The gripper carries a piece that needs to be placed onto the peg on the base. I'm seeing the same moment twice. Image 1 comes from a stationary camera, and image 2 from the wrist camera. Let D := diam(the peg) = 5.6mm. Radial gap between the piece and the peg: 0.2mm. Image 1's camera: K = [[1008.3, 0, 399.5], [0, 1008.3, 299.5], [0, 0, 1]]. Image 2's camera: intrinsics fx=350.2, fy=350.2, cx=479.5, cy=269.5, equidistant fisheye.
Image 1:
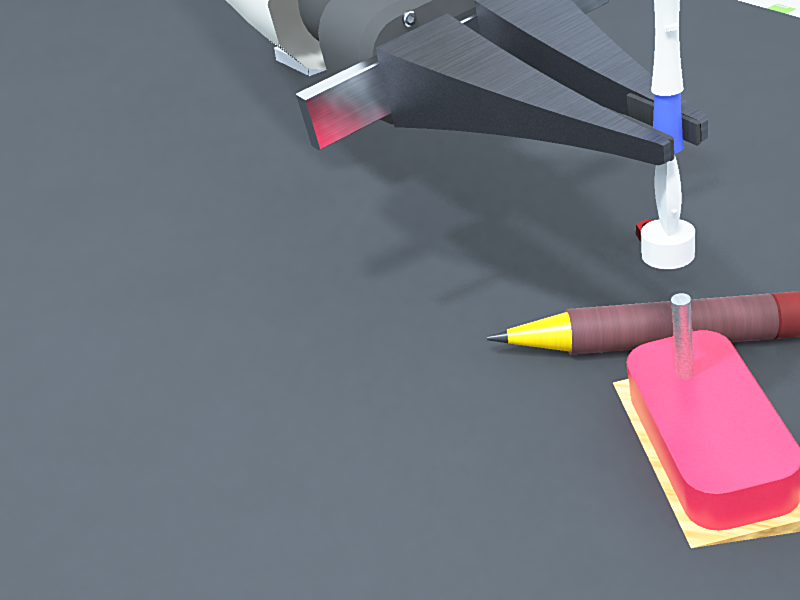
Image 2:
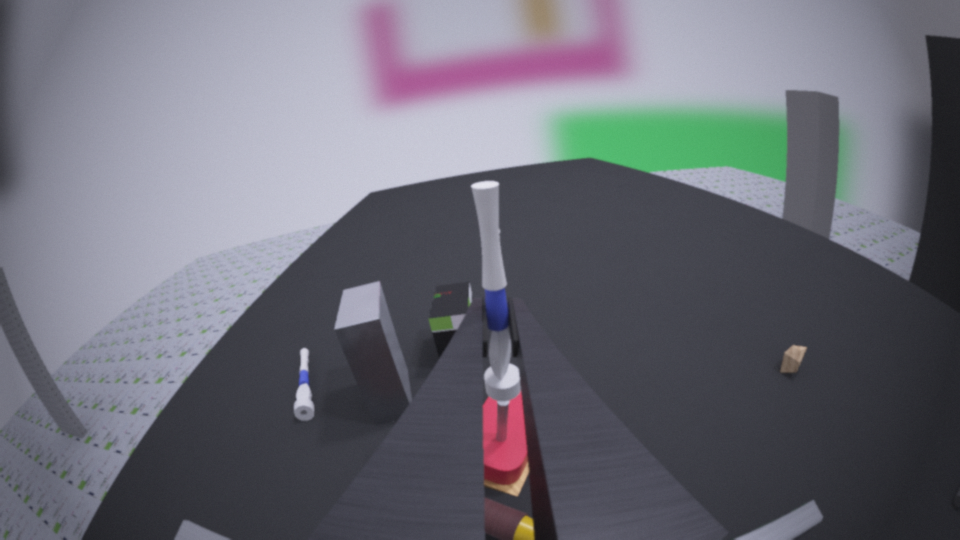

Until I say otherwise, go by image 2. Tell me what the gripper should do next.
Swing the piece's back end 4.8° right, pivoting on its leading end. Move the piece 4.7 mm away from the camera. Then push it straight on.
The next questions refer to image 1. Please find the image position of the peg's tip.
[680, 299]
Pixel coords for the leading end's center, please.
[668, 255]
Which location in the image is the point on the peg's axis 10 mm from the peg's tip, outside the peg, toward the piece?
[679, 272]
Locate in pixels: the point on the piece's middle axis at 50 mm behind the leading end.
[667, 97]
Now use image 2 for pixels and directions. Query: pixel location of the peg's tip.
[503, 401]
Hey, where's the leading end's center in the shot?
[503, 388]
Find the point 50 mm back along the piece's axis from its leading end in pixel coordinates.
[495, 290]
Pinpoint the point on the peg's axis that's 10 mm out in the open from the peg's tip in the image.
[503, 386]
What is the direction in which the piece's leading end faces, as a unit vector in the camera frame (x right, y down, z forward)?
[0.10, 0.88, 0.47]
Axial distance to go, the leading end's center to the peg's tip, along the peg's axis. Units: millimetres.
13.6 mm
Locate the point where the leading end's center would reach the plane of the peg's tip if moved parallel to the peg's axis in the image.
[502, 408]
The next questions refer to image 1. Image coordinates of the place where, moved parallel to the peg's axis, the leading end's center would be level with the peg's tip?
[670, 292]
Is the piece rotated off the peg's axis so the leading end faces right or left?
Left
